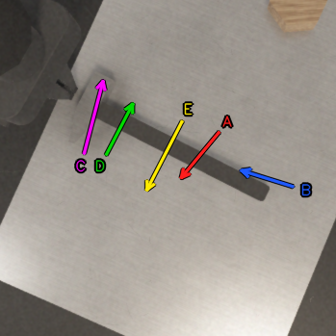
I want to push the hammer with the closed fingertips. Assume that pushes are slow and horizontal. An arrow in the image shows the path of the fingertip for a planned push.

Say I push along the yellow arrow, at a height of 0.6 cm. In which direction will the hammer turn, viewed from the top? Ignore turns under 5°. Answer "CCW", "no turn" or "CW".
CW
